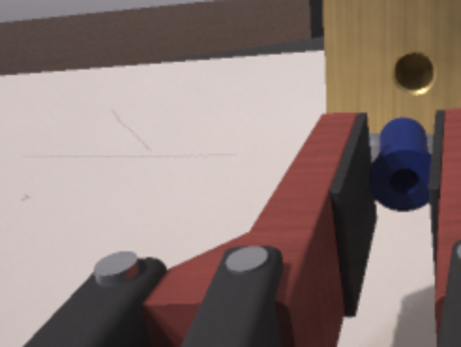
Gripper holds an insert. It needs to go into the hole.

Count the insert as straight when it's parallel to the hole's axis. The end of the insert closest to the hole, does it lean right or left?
It leans left.

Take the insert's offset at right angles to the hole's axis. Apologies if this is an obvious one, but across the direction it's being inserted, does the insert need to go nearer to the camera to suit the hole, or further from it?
further

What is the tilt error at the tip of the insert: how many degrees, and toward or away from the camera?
3° toward the camera

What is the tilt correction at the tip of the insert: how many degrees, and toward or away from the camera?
3° away from the camera
